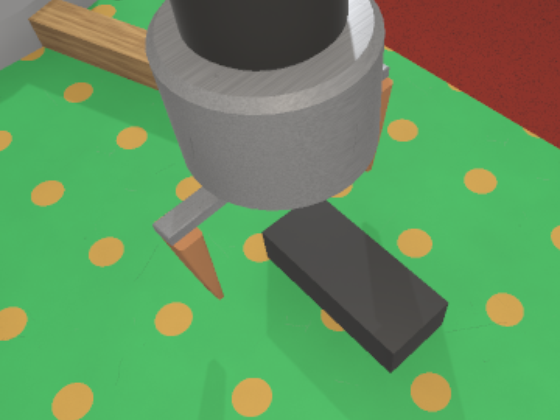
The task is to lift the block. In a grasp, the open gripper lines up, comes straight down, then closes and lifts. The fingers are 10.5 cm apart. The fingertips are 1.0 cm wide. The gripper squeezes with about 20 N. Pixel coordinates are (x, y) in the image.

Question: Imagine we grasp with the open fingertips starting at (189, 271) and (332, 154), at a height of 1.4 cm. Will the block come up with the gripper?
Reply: No.
